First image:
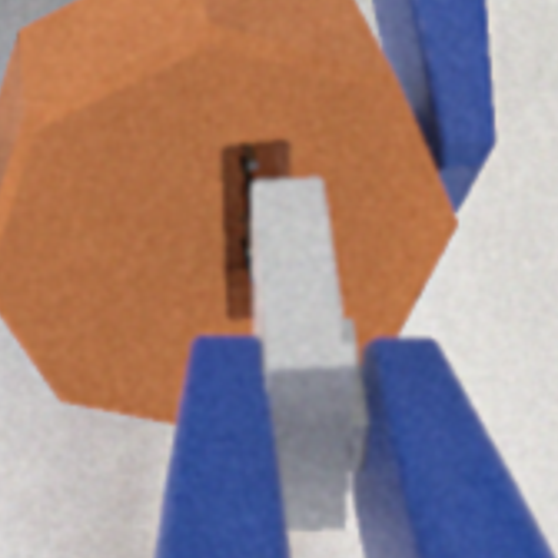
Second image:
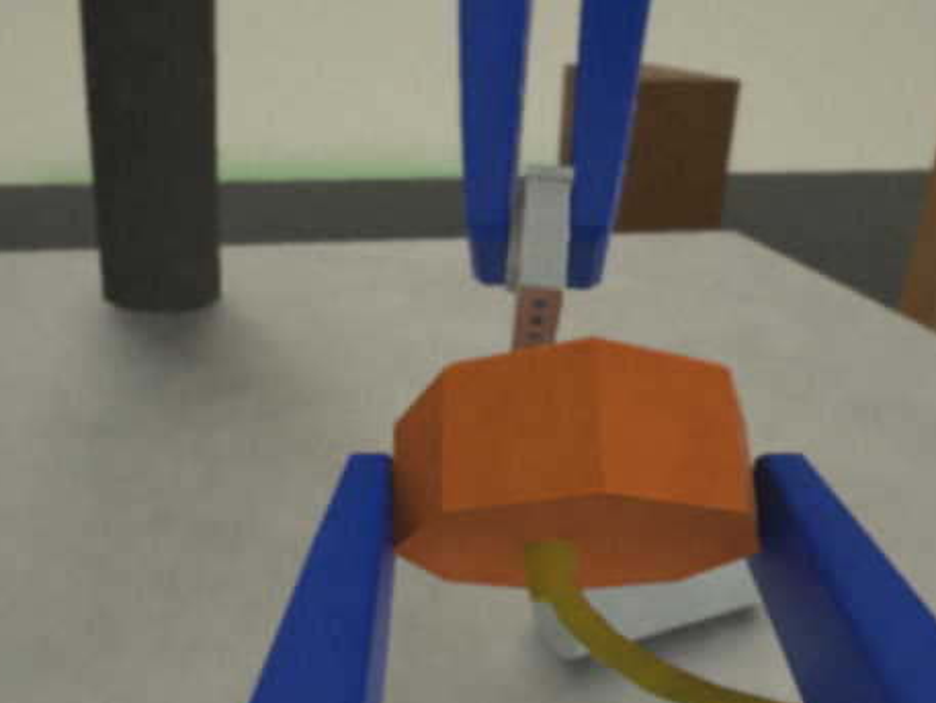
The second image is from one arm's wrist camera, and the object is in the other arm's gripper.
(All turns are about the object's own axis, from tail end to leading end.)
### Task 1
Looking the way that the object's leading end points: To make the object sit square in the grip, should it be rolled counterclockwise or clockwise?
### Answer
clockwise
